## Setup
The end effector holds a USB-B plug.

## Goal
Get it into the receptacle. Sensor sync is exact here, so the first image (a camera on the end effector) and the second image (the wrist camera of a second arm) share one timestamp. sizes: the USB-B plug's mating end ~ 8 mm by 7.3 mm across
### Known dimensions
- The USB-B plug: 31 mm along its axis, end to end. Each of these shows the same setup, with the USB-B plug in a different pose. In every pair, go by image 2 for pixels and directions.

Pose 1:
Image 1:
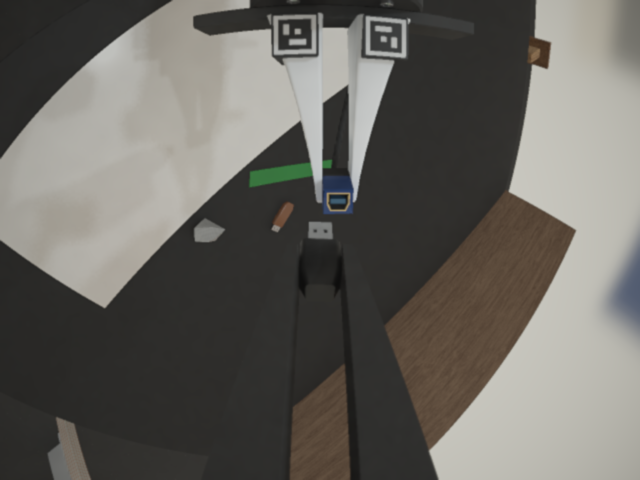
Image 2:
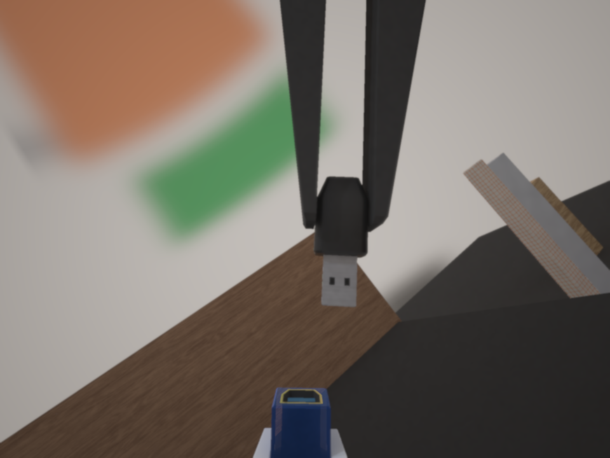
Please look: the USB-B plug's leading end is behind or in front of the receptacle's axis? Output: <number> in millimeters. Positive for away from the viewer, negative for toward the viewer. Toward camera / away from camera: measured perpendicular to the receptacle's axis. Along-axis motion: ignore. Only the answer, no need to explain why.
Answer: 0

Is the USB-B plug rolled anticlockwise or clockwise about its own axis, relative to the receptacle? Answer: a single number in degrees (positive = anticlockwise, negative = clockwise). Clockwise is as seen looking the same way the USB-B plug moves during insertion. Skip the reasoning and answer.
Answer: -3
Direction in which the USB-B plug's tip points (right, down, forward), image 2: [-0.05, 0.99, -0.15]

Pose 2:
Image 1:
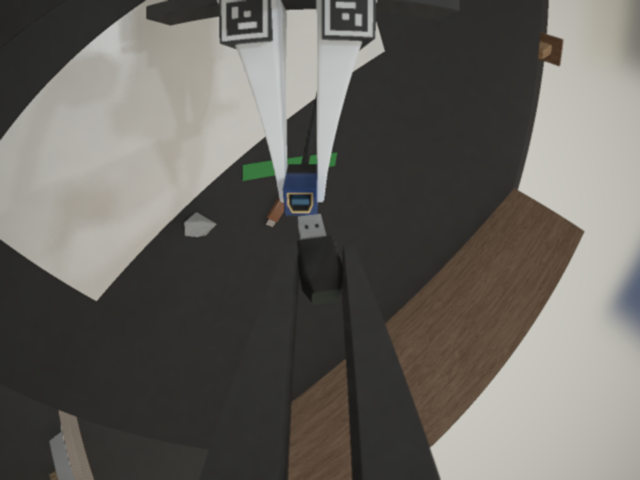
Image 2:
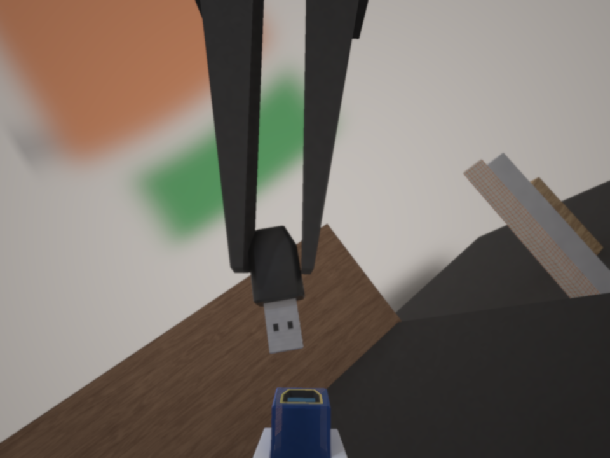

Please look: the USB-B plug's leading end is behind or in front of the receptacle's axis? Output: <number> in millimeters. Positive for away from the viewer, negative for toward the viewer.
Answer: 2

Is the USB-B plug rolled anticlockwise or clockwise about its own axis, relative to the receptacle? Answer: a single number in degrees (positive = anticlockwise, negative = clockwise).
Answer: 0
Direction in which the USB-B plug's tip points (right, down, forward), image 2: [0.16, 0.93, -0.32]

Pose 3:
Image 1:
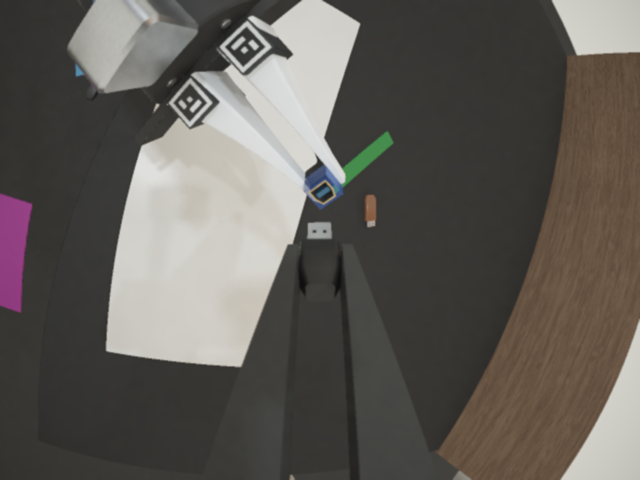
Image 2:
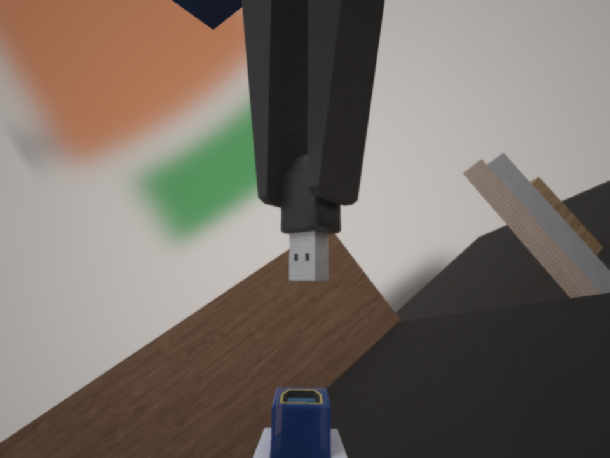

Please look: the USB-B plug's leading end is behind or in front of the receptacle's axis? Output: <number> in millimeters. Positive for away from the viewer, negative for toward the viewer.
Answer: 0

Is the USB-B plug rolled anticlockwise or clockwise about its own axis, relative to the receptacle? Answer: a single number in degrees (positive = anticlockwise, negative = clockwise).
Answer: -39
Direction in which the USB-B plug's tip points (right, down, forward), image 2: [0.00, 0.99, -0.15]

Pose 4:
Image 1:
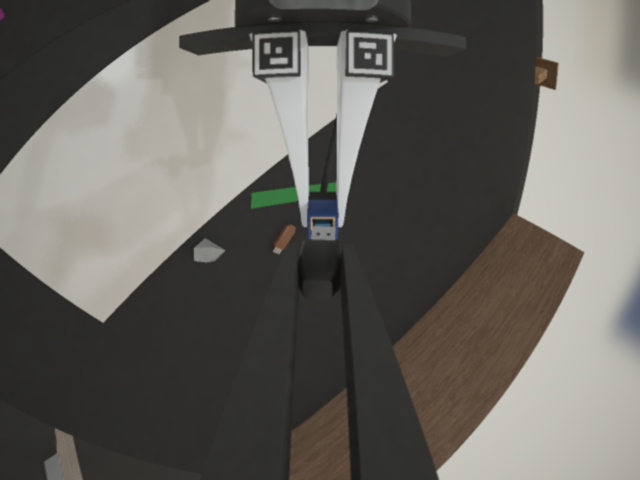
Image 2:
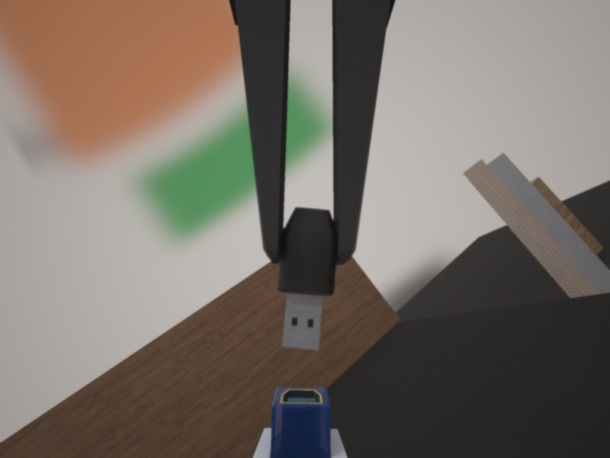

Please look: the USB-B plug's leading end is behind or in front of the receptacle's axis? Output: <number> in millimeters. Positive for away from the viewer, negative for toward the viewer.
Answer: -4

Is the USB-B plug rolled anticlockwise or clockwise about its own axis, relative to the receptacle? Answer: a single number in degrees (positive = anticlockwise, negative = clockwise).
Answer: 0
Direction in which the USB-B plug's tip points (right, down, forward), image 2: [-0.09, 0.99, -0.11]

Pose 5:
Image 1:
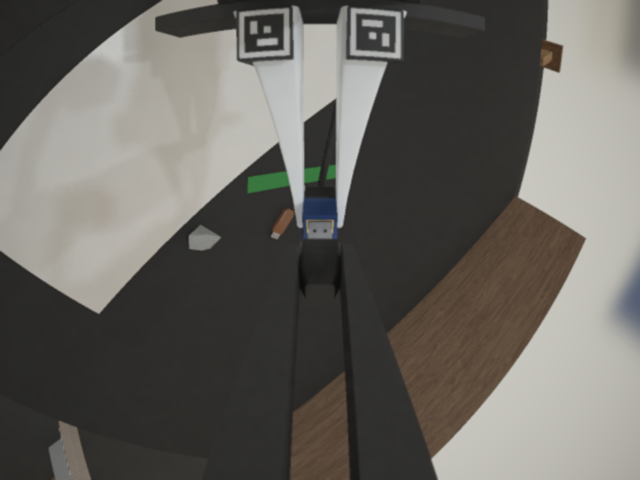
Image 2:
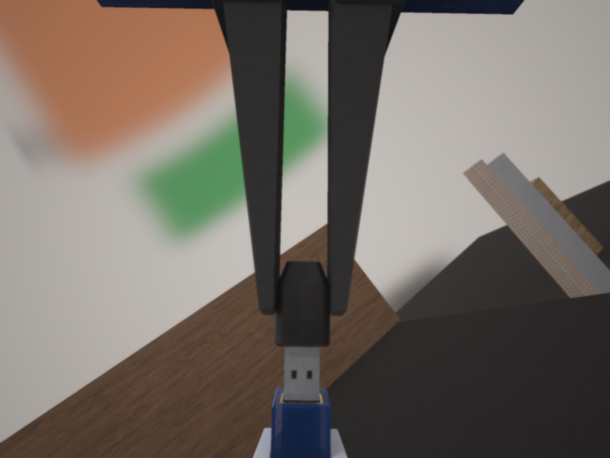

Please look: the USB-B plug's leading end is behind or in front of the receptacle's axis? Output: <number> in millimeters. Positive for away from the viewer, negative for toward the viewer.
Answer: 0

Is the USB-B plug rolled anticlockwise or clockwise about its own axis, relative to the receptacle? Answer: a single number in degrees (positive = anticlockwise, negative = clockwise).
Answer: 0
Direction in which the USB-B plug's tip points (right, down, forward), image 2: [-0.02, 0.99, -0.15]
